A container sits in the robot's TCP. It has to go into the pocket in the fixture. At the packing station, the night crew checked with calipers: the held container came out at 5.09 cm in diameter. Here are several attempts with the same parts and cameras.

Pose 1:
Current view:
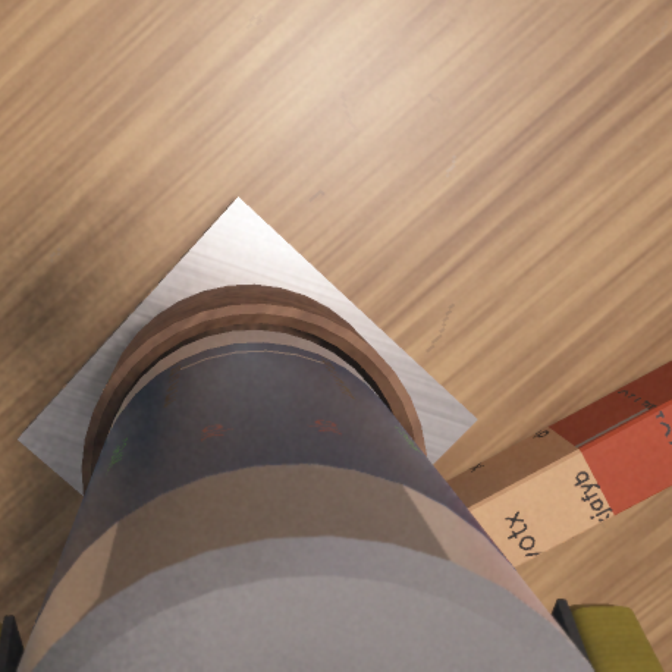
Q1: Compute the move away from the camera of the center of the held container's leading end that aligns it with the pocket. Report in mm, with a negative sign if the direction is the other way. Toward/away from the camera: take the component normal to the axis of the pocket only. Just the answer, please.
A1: +0.9
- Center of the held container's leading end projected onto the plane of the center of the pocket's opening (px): (250, 470)

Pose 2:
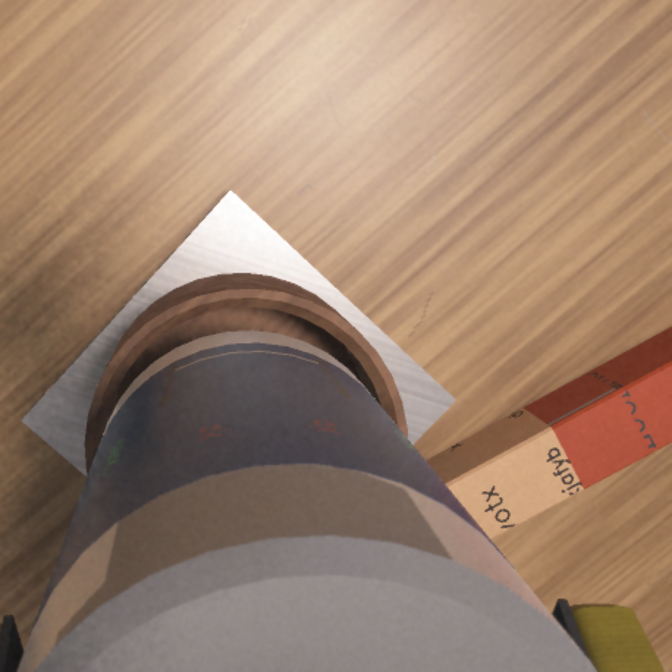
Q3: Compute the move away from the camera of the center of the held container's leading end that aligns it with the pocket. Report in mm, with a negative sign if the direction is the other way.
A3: -0.4
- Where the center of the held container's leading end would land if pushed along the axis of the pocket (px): (241, 452)

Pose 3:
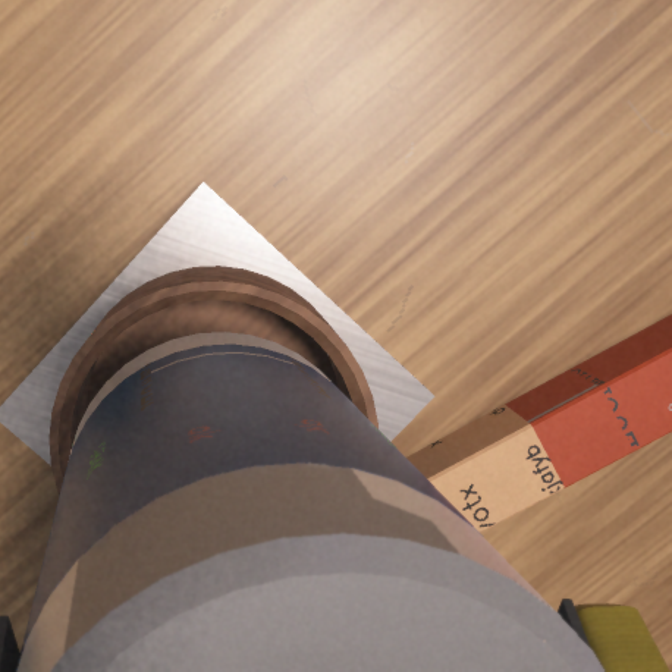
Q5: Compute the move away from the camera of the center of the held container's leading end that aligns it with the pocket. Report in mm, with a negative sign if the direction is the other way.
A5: -2.5
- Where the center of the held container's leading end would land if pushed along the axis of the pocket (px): (216, 458)

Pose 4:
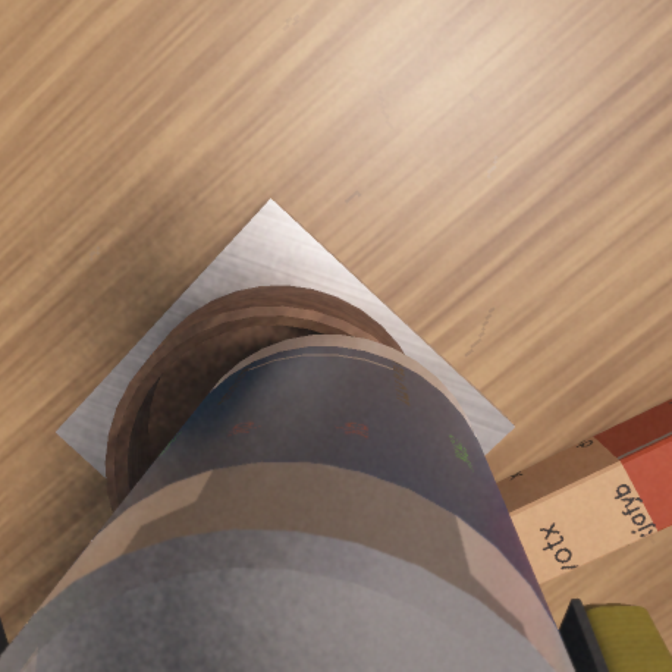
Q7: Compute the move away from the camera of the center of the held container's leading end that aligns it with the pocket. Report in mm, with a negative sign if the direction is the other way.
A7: +0.7
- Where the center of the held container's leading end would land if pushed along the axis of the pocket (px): (329, 473)

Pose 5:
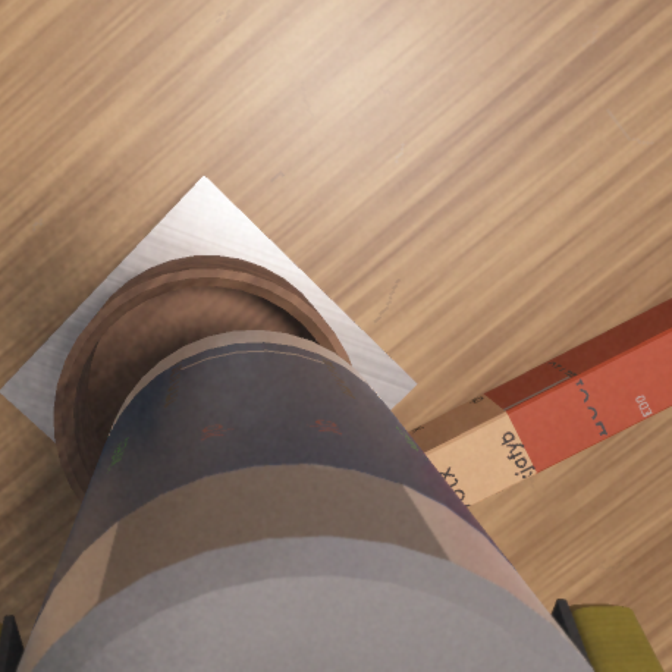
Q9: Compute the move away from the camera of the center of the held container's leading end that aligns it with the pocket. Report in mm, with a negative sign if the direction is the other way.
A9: -3.7
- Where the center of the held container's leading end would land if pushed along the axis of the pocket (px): (246, 438)

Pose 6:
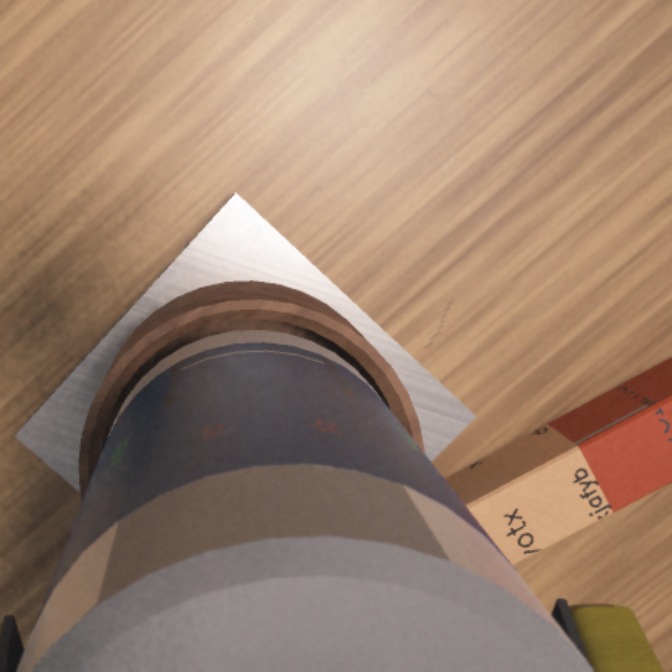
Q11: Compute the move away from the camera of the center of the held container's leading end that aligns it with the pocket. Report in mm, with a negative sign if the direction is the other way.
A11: 0.0
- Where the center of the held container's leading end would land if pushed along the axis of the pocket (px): (251, 471)
